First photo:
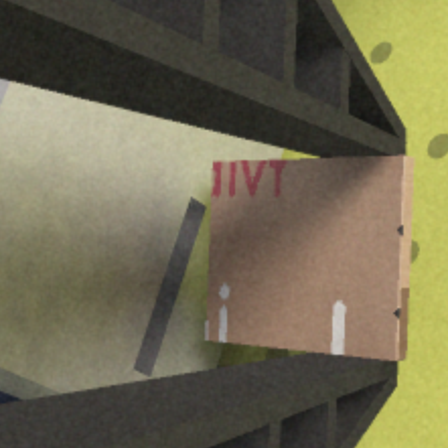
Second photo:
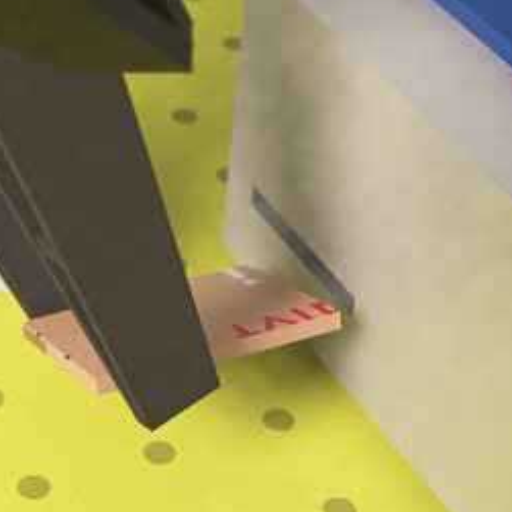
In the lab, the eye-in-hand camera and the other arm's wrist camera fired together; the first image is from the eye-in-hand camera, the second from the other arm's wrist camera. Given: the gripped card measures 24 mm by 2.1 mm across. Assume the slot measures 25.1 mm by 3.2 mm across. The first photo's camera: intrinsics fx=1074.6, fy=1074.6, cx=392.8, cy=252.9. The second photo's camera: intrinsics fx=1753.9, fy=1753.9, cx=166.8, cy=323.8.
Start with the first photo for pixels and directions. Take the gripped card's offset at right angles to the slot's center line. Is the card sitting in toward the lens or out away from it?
out
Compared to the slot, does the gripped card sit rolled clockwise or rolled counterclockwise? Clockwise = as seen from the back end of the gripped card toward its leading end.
counterclockwise
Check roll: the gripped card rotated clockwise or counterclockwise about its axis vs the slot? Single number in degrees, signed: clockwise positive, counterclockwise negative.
-23
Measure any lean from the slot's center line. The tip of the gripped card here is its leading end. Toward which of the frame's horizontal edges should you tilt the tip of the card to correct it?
Toward the bottom edge
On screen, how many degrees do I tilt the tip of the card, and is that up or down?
2°, down
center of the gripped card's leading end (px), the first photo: (213, 250)
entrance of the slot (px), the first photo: (171, 284)
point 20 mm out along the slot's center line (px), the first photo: (284, 286)
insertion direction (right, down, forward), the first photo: [-0.82, 0.01, 0.58]
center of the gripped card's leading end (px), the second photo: (294, 294)
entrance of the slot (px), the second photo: (301, 249)
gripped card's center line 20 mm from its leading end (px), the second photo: (148, 333)
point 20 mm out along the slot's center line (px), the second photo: (162, 291)
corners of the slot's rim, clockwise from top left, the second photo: (253, 185), (355, 298), (352, 318), (251, 205)
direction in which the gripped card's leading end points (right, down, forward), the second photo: [0.90, -0.24, 0.35]
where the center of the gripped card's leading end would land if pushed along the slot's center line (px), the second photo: (323, 285)
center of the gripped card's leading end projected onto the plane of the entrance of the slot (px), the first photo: (191, 251)
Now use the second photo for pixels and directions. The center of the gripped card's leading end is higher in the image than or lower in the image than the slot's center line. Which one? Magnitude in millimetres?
5.1 mm lower
